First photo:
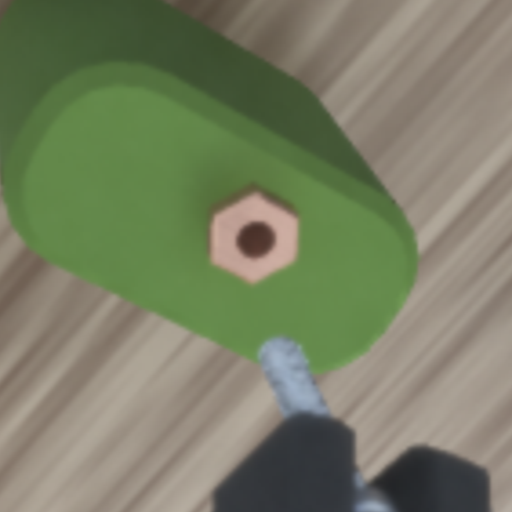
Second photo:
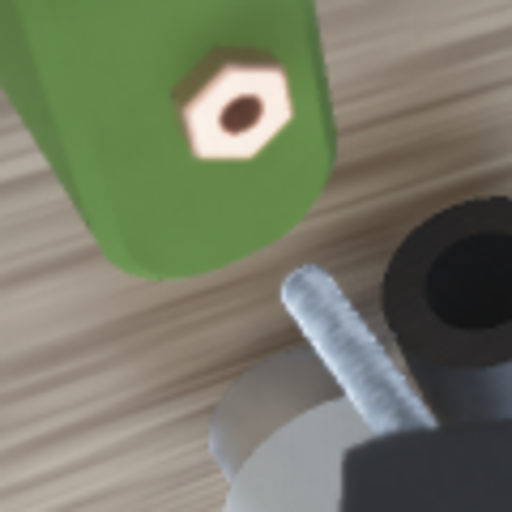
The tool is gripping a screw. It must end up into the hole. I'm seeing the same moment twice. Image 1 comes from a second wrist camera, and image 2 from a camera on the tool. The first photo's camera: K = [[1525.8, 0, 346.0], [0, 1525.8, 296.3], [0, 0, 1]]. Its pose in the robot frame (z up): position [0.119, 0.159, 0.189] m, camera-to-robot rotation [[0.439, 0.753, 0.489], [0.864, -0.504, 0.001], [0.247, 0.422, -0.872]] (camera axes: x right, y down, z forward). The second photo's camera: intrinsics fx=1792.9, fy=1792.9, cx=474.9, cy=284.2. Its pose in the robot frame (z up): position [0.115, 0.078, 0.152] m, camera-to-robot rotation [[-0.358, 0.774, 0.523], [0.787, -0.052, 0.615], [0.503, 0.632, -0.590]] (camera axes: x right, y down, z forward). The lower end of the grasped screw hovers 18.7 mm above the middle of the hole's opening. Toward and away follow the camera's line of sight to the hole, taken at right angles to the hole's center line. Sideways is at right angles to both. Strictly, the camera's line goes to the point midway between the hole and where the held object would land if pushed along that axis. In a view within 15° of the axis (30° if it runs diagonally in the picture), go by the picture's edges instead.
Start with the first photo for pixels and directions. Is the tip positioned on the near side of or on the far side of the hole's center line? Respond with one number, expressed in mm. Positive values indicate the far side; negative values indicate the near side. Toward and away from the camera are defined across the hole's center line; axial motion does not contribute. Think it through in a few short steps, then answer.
The first photo: tip at (279, 354), hole at (256, 240)
The second photo: tip at (302, 282), hole at (241, 114)
Let g be the gap along the axis, d the offset away from the first photo's camera, and s the offset to the right in the first photo
s ≈ -2.8 mm
In the first photo it looks 10.5 mm out along the axis: 0.44 g + 0.9 d + 0.02 s = 10.5
In the second photo it looks 12.9 mm out along the axis: 0.71 g + 0.44 d + 0.55 s = 12.9
Solving: g = 18.8 mm, d = 2.6 mm
=> 2.6
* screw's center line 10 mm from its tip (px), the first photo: (302, 405)
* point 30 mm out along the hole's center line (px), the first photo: (323, 375)
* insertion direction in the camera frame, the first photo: [-0.25, -0.42, 0.87]
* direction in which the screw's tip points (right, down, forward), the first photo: [-0.25, -0.42, 0.87]
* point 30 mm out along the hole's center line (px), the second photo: (417, 352)
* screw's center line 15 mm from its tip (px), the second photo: (397, 416)
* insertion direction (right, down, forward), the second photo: [-0.50, -0.63, 0.59]
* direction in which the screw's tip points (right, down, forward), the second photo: [-0.50, -0.63, 0.59]
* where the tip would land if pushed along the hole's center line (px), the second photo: (200, 138)
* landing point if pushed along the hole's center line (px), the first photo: (241, 272)
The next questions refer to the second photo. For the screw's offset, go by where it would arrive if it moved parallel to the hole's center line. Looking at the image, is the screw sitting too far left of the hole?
Yes
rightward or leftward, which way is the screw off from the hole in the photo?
leftward
